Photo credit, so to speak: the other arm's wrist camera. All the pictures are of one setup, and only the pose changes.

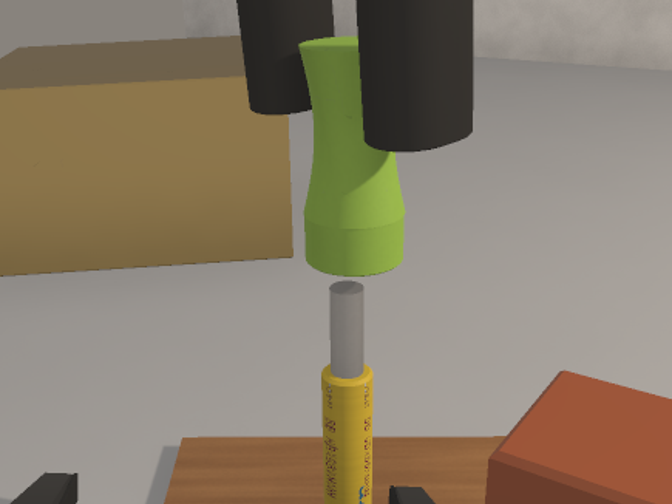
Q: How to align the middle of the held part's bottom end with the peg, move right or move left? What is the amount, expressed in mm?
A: Left, 1.3 mm

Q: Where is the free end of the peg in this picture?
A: (346, 287)

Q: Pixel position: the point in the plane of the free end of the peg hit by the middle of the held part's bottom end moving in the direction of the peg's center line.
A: (354, 283)

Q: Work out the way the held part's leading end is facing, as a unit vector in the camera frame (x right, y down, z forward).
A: [0.04, 0.90, 0.43]

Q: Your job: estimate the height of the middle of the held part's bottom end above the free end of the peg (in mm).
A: 4.7 mm

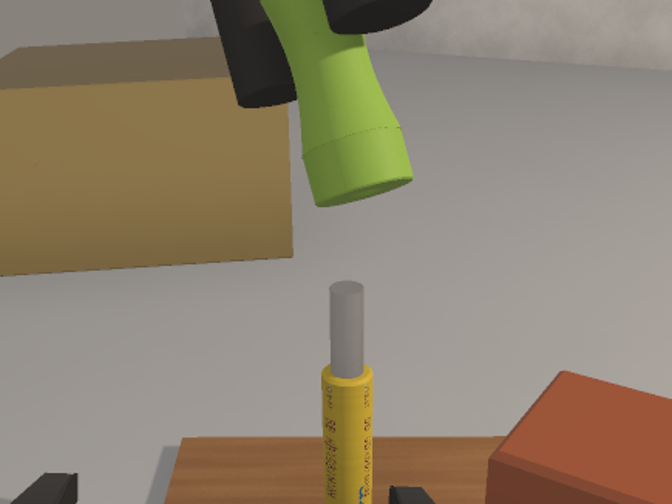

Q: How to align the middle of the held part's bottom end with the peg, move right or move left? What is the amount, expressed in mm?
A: Left, 3.0 mm

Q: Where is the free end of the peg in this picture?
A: (346, 287)

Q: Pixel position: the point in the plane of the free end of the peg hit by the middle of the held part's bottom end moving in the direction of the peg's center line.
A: (364, 284)

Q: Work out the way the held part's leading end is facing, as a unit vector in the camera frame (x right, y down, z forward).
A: [0.26, 0.97, -0.01]

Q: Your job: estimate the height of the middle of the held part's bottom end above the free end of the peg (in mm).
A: 16.3 mm

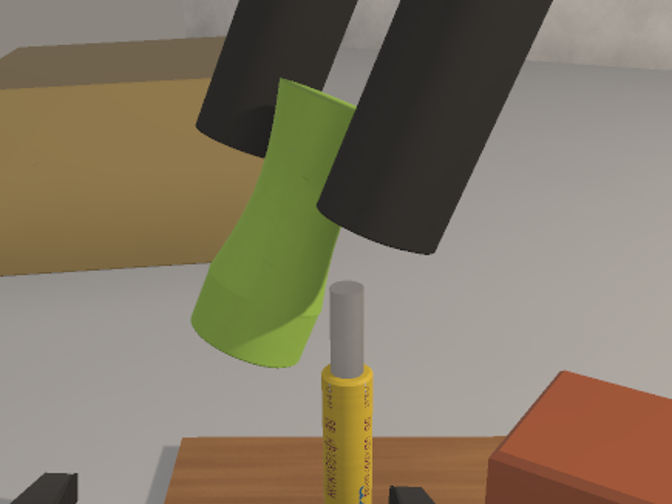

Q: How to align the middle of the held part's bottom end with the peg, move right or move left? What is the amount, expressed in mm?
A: Right, 16.1 mm

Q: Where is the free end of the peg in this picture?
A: (346, 287)

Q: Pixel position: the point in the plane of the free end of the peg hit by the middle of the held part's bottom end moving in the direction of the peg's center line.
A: (246, 360)

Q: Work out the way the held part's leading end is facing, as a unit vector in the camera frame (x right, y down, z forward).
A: [-0.36, 0.88, 0.30]

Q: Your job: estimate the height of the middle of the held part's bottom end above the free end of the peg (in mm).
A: 3.5 mm

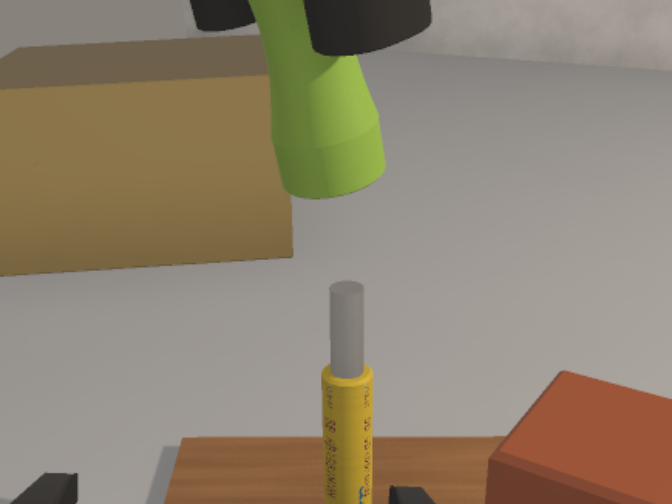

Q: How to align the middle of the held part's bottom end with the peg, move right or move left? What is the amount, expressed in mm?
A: Right, 2.0 mm

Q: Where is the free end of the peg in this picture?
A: (346, 287)

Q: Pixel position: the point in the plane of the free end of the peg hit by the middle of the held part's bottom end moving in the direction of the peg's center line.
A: (335, 291)

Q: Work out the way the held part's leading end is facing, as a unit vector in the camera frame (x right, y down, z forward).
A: [0.22, 0.82, 0.53]

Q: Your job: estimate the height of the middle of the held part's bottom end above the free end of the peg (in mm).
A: 20.4 mm

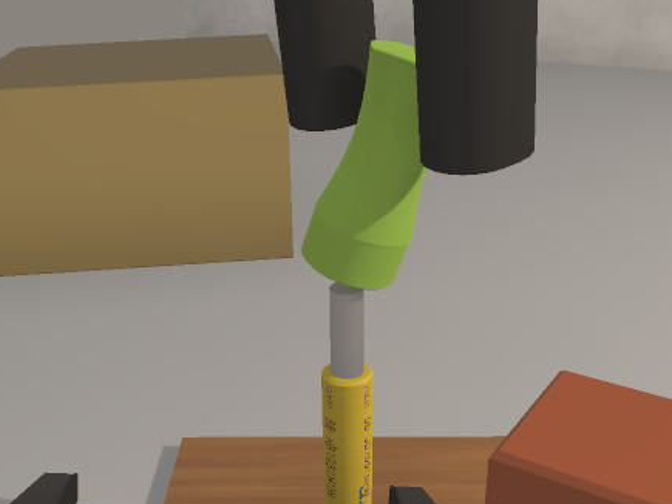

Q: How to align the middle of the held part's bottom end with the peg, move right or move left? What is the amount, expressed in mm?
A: Left, 0.2 mm

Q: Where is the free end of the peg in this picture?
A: (346, 287)

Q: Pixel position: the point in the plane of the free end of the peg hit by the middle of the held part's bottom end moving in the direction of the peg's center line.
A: (347, 287)

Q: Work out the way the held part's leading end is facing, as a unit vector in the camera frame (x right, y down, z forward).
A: [-0.28, 0.83, 0.49]

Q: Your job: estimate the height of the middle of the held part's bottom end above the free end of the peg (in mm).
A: 4.4 mm

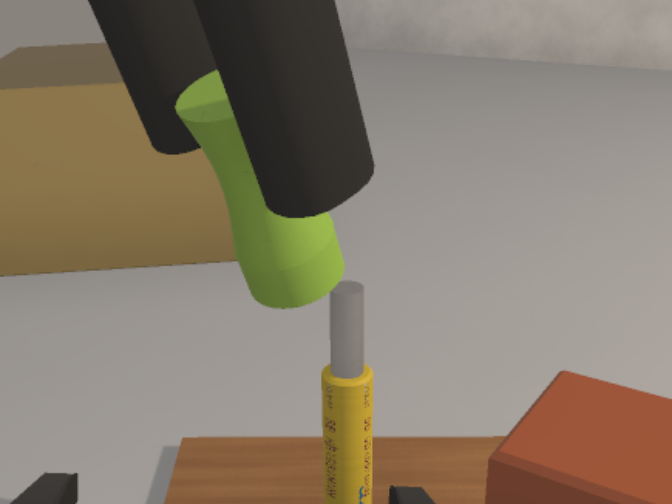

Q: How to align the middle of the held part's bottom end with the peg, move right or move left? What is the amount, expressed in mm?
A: Right, 8.4 mm

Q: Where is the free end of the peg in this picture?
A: (346, 287)

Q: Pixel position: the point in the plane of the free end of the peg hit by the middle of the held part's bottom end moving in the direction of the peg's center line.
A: (297, 292)

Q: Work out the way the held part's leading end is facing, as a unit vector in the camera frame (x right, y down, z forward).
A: [0.28, 0.72, 0.63]

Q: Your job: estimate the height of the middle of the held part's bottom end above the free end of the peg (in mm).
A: 3.0 mm

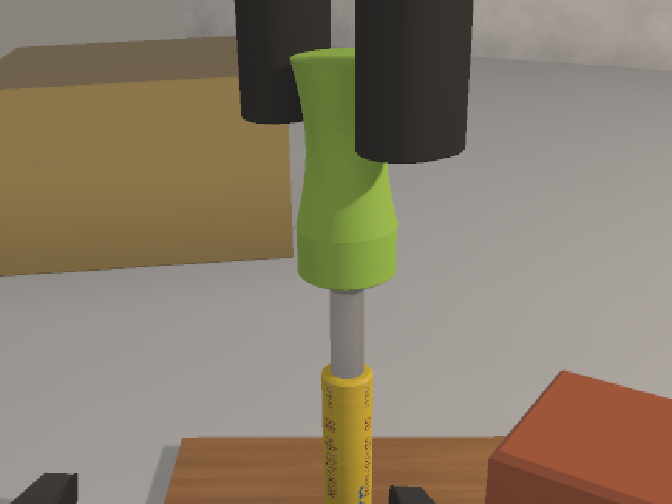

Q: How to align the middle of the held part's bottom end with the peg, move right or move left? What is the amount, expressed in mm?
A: 0.0 mm

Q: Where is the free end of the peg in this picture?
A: (346, 287)

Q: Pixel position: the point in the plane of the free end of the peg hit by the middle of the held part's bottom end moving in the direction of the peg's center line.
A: (346, 287)

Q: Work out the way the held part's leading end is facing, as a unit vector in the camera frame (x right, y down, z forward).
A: [0.04, 0.90, 0.43]

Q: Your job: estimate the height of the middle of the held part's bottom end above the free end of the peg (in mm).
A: 3.1 mm

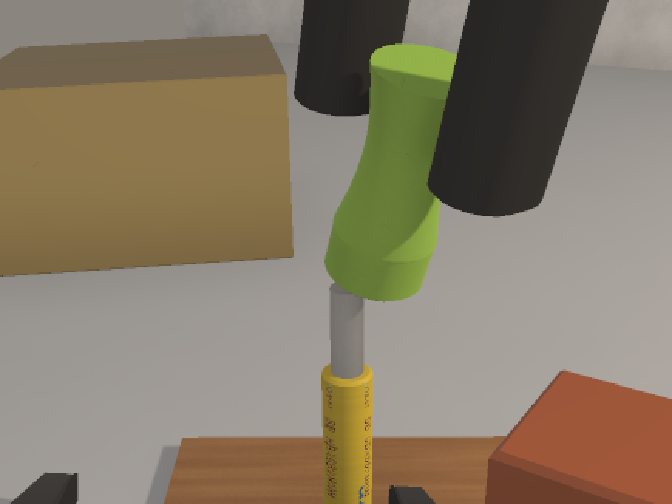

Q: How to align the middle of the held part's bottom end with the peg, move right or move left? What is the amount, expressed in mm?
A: Left, 4.5 mm

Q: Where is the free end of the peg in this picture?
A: (346, 287)

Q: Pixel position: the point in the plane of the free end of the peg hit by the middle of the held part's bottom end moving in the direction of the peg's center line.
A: (373, 294)

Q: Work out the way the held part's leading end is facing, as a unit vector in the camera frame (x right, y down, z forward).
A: [-0.14, 0.75, 0.65]

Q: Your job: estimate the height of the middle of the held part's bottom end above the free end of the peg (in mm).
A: 4.4 mm
